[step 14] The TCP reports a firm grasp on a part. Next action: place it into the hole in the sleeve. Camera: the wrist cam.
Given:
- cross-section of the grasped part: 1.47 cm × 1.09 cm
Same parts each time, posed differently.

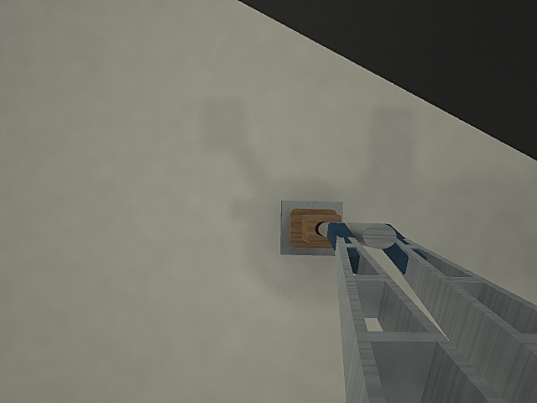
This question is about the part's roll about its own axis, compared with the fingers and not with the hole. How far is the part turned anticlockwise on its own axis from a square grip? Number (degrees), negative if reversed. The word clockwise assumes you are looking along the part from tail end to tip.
0

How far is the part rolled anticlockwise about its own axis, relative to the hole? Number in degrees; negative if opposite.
0

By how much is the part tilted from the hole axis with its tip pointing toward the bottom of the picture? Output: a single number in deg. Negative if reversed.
0

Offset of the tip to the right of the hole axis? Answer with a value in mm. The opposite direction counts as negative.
0

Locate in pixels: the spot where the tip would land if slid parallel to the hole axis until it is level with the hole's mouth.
(325,229)

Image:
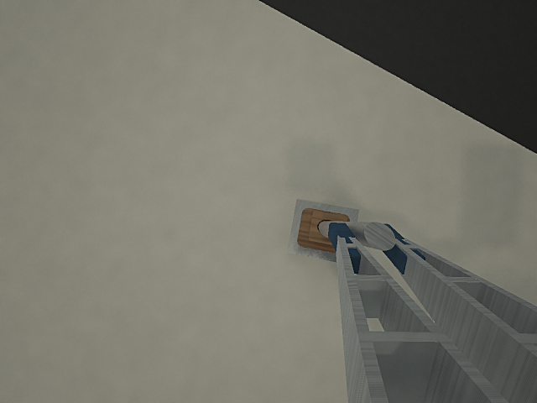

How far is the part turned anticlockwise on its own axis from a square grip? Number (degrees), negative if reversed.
-32

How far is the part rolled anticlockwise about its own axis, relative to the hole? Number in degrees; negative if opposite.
-22

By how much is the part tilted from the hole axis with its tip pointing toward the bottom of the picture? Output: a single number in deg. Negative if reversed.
-6

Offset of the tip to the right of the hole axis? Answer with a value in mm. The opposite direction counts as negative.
0

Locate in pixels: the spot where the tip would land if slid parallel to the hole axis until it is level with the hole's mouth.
(327,229)
